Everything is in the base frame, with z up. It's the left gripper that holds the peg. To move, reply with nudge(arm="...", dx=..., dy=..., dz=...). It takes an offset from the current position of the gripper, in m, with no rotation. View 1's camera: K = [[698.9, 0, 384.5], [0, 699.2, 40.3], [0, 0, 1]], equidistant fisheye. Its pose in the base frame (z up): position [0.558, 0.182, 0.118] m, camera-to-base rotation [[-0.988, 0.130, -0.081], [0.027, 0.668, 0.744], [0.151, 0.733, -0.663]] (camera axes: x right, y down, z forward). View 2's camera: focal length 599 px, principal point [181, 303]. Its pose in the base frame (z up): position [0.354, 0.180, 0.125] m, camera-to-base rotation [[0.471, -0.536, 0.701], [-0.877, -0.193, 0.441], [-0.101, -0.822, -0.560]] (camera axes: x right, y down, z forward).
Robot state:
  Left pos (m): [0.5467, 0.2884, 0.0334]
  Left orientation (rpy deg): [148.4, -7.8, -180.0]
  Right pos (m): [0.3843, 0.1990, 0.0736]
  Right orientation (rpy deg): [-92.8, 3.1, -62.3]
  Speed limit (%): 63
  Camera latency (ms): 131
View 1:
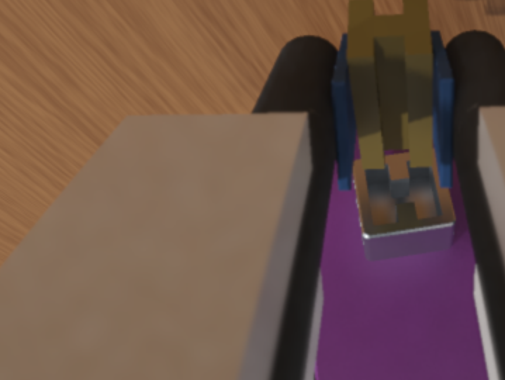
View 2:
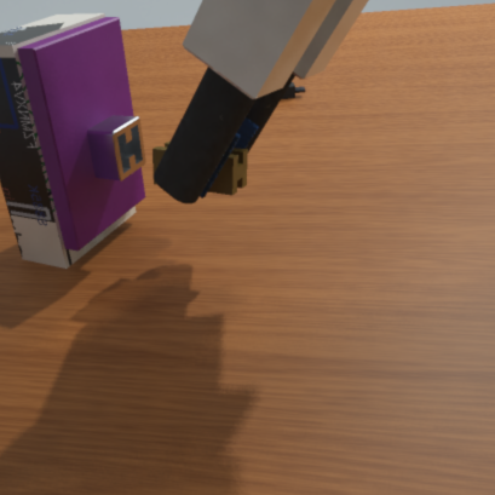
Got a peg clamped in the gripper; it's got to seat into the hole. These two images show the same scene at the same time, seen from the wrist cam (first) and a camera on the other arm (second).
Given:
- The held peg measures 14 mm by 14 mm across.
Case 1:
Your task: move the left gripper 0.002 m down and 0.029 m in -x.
nudge(arm="left", dx=-0.0290, dy=0.0000, dz=-0.0020)
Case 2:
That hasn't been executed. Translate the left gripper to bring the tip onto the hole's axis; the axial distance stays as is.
nudge(arm="left", dx=-0.0004, dy=0.0000, dz=0.0046)
